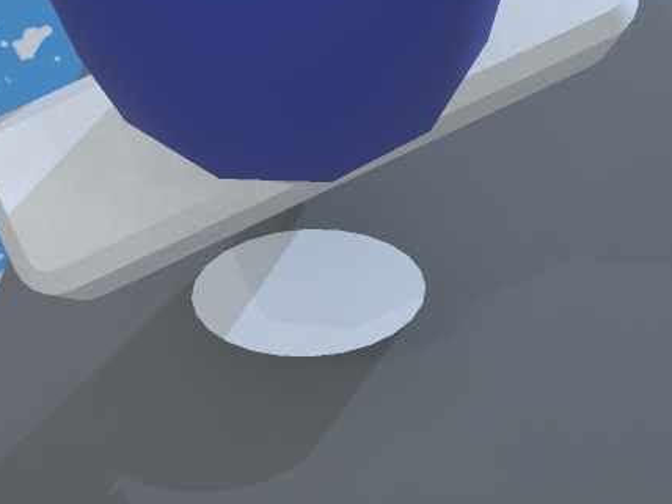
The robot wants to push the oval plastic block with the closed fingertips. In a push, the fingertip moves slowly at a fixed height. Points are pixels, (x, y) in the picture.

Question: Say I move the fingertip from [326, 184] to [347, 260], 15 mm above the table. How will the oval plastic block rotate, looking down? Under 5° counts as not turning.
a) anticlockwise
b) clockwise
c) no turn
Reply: b
